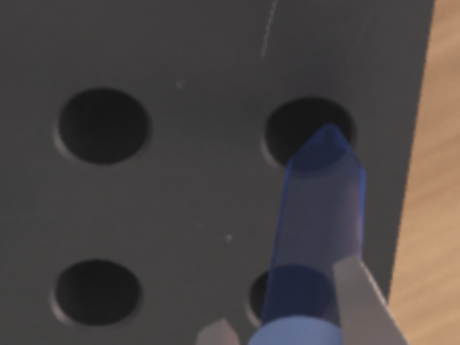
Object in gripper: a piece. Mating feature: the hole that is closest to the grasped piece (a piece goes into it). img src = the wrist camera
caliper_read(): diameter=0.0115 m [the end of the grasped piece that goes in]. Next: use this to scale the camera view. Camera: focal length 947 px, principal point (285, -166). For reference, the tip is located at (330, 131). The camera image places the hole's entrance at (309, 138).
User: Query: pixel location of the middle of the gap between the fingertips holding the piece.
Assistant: (285, 300)

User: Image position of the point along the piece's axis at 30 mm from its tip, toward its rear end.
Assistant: (314, 281)

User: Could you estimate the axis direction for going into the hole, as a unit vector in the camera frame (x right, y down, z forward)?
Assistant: [-0.06, -0.31, 0.95]

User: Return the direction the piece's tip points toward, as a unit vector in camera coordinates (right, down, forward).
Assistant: [0.11, -0.34, 0.94]

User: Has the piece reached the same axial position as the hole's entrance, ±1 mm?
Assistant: yes

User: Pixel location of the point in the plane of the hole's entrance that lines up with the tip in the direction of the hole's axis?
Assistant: (329, 130)

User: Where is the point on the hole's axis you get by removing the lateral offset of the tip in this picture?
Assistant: (309, 139)

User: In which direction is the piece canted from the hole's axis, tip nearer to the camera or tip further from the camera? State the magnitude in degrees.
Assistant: nearer, 0.1°

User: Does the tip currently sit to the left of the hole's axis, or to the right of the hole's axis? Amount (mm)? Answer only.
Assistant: right, 3.4 mm

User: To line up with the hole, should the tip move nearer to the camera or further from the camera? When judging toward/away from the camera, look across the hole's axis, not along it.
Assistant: further

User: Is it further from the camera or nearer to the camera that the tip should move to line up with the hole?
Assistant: further

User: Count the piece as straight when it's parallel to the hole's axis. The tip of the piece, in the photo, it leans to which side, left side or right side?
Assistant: right

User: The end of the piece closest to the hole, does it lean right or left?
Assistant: It leans right.
